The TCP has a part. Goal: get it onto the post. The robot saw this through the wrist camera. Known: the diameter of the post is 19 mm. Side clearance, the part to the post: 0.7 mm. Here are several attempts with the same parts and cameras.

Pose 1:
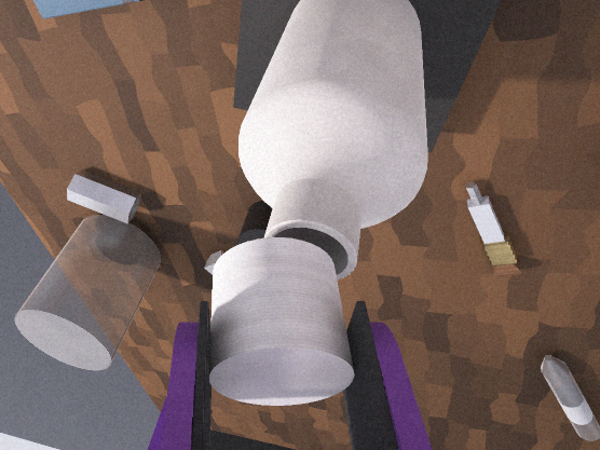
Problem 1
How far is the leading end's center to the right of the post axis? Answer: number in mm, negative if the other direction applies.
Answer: -6
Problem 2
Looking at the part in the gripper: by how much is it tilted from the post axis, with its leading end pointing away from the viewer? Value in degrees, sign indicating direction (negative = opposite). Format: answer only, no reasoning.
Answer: -2
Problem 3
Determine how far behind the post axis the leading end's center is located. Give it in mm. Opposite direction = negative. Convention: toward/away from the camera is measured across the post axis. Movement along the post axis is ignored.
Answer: 4
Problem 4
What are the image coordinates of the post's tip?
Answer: (308, 254)
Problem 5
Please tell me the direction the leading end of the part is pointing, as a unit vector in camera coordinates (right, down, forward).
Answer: [0.00, -0.66, 0.76]

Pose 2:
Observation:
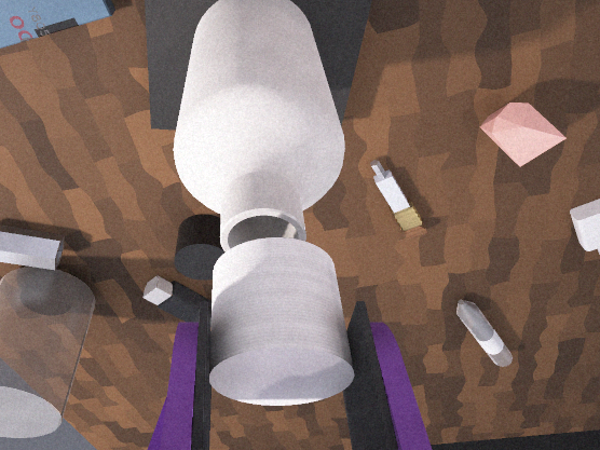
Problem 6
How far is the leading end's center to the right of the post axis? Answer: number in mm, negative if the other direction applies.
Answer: 2
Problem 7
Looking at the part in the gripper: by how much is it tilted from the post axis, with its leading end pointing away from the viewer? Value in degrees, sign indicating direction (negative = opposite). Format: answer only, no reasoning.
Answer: -5
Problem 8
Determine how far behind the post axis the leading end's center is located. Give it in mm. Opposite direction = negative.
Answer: 0
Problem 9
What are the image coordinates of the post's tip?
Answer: (263, 240)
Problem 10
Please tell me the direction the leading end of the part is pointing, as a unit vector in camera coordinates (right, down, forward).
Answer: [0.00, -0.66, 0.76]

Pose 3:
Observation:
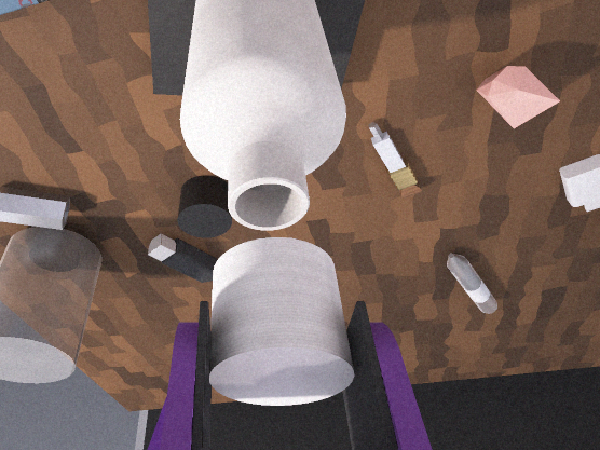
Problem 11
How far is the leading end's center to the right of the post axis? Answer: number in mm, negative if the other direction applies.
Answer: 0
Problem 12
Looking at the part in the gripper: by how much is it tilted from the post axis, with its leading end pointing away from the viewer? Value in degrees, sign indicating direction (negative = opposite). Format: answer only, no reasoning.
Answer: 0
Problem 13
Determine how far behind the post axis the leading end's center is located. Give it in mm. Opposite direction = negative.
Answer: 0
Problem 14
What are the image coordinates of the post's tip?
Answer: (268, 206)
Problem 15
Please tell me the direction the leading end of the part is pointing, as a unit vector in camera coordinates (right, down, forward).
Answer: [0.00, -0.66, 0.76]

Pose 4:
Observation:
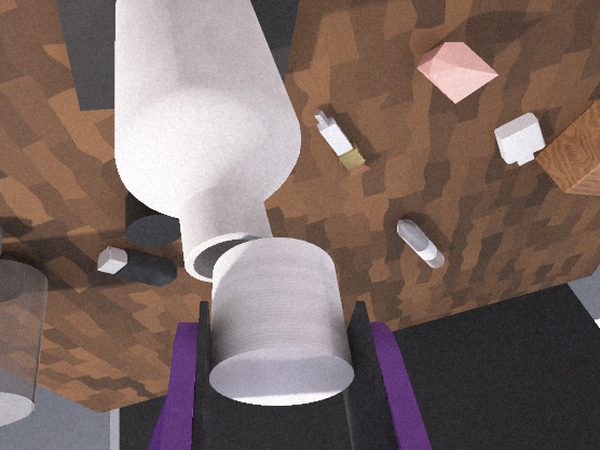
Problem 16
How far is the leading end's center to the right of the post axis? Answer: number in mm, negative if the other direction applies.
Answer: 8
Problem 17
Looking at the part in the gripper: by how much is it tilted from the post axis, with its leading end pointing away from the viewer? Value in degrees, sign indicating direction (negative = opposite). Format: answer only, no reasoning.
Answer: 6
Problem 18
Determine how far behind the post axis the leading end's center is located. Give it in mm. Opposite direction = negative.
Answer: 2
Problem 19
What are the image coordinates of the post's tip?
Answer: (231, 260)
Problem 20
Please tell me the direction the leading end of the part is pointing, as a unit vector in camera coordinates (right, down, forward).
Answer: [0.00, -0.66, 0.76]

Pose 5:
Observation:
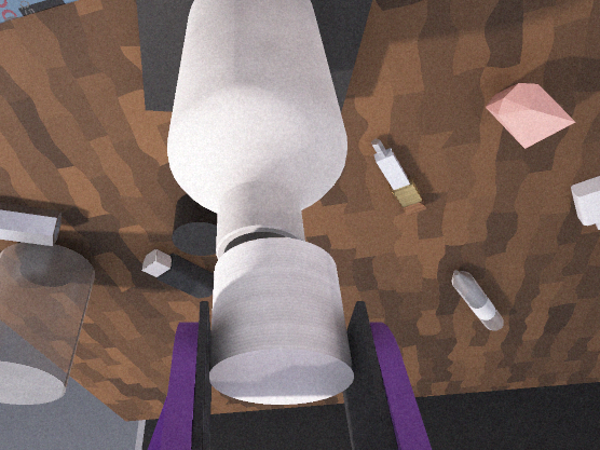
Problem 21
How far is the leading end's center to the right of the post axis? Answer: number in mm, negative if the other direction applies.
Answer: 3
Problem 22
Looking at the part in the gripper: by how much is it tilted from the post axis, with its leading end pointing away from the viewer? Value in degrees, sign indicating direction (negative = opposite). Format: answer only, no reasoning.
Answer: -1
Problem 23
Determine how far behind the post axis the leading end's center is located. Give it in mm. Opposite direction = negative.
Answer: 0
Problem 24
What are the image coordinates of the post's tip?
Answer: (261, 254)
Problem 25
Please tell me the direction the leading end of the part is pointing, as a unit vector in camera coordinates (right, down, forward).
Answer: [0.02, -0.67, 0.75]

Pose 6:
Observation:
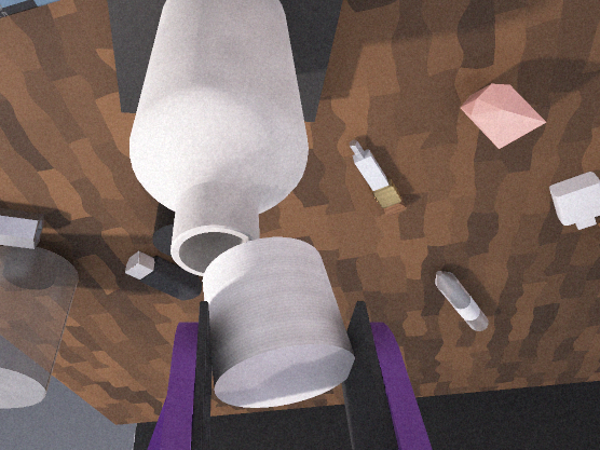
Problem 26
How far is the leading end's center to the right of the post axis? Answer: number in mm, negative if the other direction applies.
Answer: 10
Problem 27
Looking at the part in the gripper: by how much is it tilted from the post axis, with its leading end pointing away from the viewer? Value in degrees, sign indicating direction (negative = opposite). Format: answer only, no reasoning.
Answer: 0
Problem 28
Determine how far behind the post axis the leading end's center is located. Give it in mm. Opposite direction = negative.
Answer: 0
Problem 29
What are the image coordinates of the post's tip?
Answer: (215, 254)
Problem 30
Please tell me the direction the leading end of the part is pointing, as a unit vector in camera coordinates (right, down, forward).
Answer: [-0.15, -0.64, 0.75]

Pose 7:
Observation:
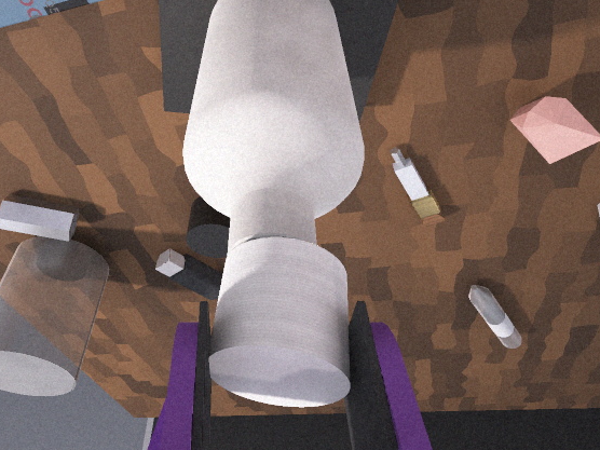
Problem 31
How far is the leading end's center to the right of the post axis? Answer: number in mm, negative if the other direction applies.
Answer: 3
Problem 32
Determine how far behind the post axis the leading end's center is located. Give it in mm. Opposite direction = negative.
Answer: 0
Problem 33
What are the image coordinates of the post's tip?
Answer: (272, 261)
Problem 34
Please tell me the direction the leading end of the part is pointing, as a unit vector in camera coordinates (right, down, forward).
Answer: [0.15, -0.65, 0.74]

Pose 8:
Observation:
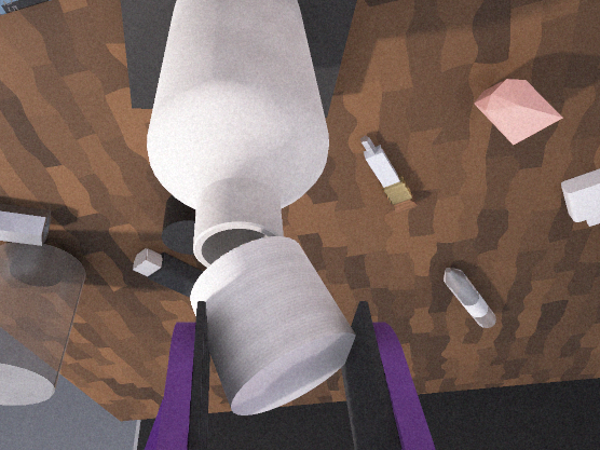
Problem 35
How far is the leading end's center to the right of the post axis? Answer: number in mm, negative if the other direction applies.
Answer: 2
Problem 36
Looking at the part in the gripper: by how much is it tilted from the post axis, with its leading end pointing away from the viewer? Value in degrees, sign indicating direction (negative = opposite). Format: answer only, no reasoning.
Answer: -1
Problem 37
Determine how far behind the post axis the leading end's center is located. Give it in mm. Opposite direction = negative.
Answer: 2
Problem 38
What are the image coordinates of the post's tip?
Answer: (238, 251)
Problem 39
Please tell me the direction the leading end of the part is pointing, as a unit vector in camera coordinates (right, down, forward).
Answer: [-0.39, -0.61, 0.69]
